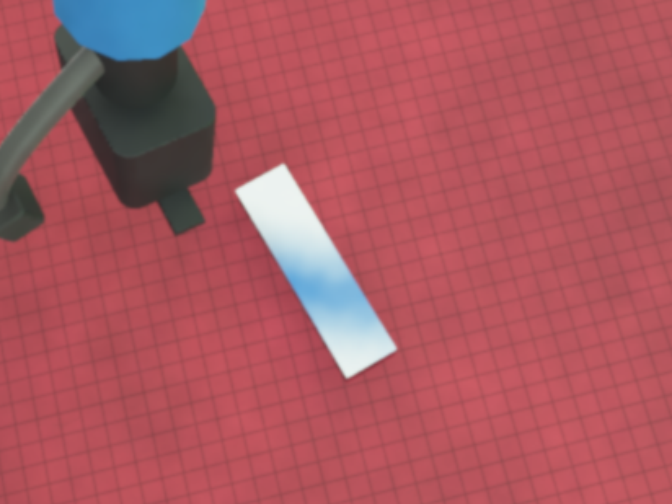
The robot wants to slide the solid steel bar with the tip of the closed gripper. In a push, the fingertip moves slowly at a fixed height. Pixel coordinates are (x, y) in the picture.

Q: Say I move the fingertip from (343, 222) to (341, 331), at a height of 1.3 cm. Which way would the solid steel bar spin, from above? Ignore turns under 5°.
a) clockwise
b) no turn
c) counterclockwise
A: a
